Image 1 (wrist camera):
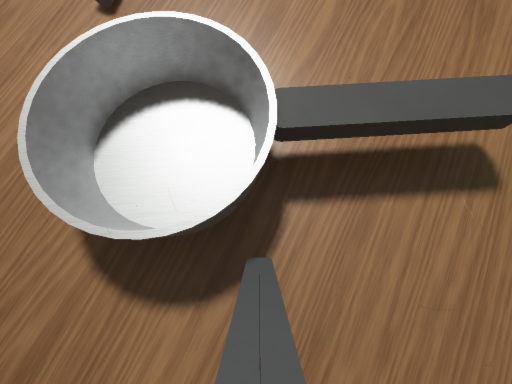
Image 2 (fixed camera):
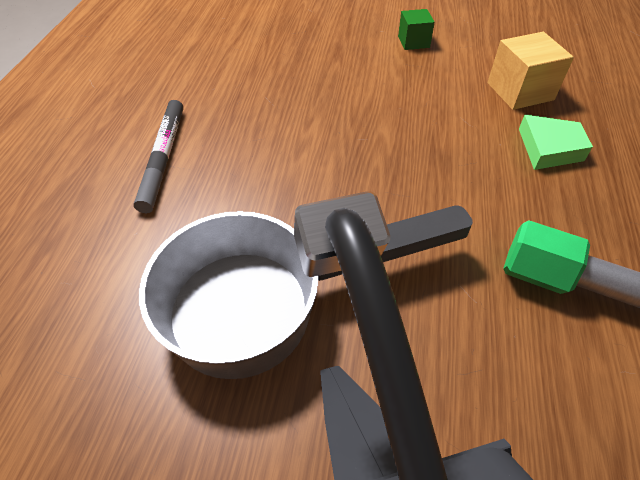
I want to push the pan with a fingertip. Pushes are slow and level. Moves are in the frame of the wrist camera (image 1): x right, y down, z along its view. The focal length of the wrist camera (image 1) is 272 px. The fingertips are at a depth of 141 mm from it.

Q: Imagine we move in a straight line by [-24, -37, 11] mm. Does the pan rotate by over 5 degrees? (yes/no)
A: no

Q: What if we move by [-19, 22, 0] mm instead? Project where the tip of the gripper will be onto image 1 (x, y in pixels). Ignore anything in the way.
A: [223, 303]
